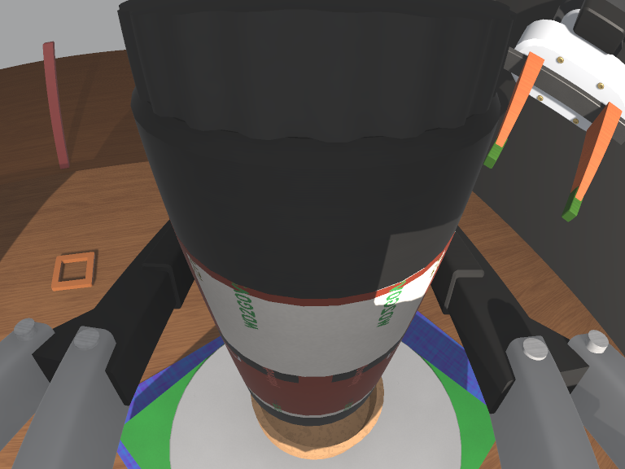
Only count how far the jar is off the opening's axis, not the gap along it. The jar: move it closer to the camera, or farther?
Farther
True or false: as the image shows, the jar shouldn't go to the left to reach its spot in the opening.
True
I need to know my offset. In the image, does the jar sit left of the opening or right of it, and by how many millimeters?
Left of it, 6.5 mm
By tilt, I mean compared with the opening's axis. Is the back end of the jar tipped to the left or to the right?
left
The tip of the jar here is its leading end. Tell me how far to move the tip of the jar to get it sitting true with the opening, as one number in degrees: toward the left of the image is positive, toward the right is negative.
2.9°
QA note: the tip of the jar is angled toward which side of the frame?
Right
